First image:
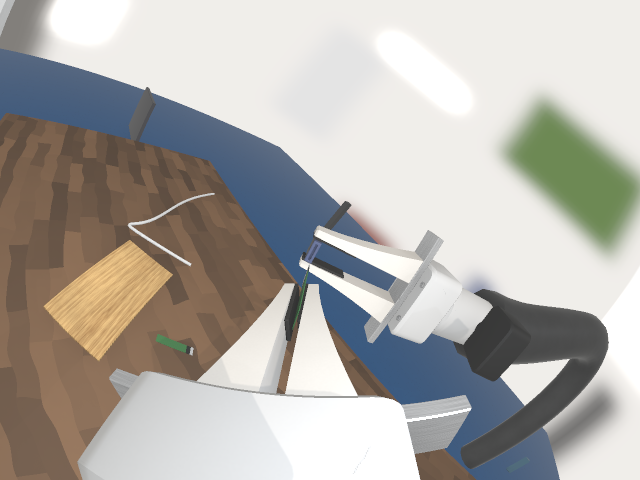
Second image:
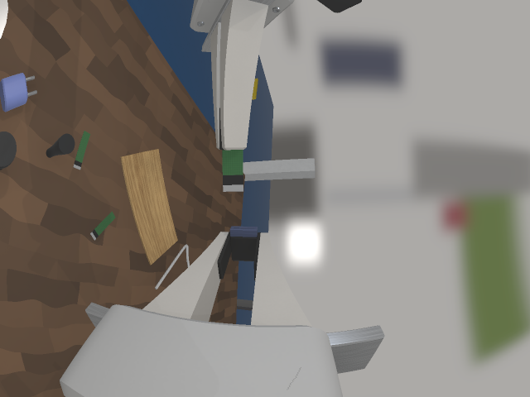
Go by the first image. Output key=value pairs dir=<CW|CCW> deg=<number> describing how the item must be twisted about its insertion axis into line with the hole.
dir=CW deg=9

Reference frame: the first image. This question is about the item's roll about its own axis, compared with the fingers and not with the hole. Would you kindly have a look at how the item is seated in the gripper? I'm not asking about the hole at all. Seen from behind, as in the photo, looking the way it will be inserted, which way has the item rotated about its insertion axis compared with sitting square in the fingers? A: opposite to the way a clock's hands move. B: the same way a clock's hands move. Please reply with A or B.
B

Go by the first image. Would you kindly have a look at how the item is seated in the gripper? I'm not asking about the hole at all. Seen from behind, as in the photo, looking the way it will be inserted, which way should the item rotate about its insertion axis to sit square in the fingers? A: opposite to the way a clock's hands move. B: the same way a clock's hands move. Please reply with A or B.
A

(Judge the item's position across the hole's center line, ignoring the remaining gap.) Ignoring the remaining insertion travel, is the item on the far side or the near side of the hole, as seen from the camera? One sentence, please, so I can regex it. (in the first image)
It is on the far side.

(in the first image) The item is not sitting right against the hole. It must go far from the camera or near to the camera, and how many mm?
Near to the camera, by 5.8 mm.

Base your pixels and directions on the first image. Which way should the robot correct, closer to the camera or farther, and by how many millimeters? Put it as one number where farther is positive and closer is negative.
-5.8 mm
